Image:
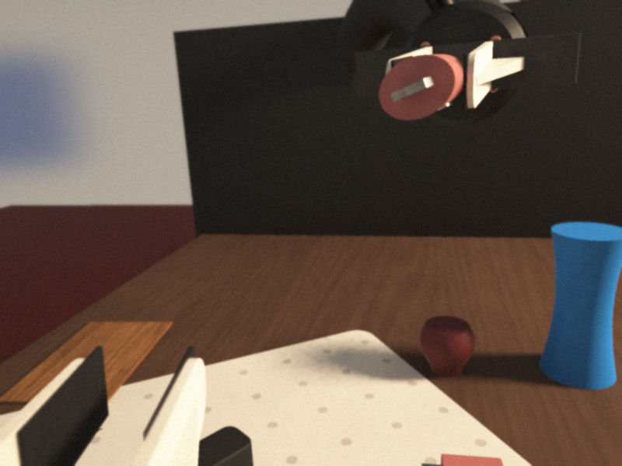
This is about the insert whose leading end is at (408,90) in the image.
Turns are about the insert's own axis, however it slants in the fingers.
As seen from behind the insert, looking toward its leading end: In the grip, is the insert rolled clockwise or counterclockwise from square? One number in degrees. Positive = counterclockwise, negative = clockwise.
-21
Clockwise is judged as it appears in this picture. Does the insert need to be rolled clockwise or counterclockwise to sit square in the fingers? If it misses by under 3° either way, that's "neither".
Clockwise
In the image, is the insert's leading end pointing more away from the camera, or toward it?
Toward
